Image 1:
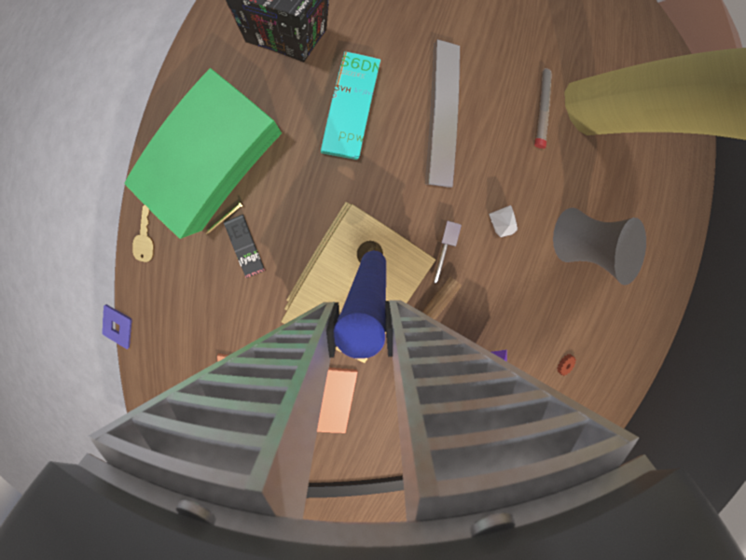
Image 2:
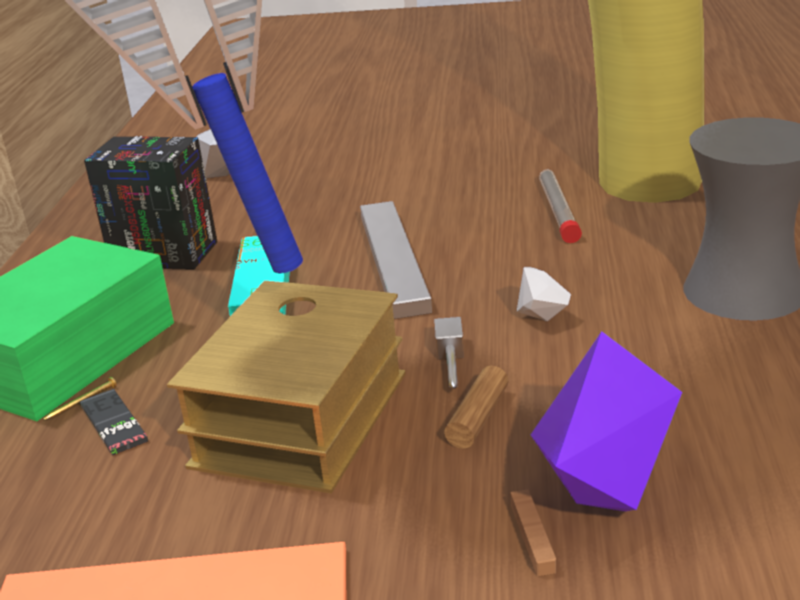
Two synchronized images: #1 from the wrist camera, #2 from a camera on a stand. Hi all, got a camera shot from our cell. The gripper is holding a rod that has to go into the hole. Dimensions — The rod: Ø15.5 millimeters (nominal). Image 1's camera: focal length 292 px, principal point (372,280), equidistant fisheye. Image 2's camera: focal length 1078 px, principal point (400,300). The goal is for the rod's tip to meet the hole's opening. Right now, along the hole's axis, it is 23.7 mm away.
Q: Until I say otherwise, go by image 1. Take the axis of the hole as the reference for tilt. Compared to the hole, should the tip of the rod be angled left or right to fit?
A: Left.
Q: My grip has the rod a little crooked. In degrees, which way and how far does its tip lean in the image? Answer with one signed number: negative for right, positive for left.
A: -13°
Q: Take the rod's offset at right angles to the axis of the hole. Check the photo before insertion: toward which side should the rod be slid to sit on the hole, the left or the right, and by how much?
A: The right, 1.6 mm
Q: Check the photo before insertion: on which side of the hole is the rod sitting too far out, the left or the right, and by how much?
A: The left, 1.6 mm
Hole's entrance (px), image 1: (369,253)
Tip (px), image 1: (373,263)
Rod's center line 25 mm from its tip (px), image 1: (371,274)
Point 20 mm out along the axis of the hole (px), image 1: (375,260)
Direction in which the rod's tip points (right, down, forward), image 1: [0.05, -0.28, 0.96]
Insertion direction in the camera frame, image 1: [-0.18, -0.29, 0.94]
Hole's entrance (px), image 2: (297,306)
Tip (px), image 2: (287,264)
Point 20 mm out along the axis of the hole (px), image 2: (291,269)
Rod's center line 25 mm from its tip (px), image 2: (268,219)
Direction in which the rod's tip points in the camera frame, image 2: [0.30, 0.81, 0.50]
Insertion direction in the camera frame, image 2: [0.08, 0.87, 0.48]
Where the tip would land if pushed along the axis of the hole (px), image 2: (294,307)
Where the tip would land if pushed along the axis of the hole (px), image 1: (367,255)
